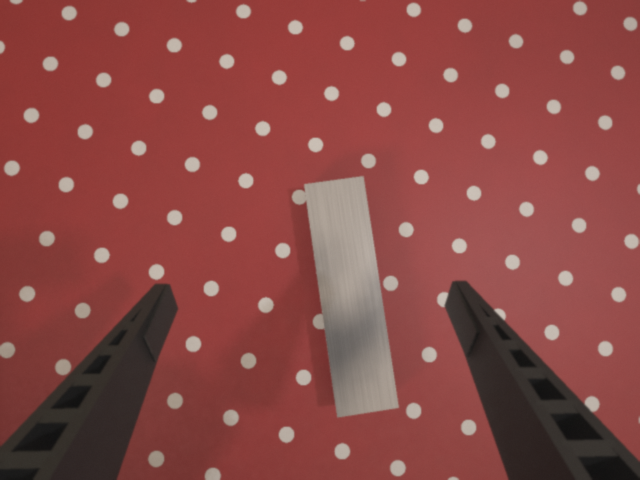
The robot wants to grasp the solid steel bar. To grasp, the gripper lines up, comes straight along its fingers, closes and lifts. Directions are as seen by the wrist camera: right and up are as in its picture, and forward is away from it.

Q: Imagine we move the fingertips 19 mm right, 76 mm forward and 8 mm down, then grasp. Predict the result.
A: It's held firmly, and lifts cleanly.
